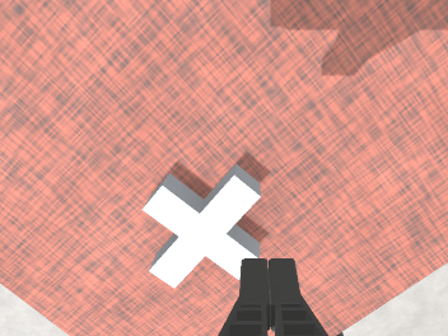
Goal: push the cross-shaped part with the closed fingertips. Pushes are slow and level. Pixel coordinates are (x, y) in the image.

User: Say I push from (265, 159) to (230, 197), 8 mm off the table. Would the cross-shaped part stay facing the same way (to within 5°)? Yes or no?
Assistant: Yes
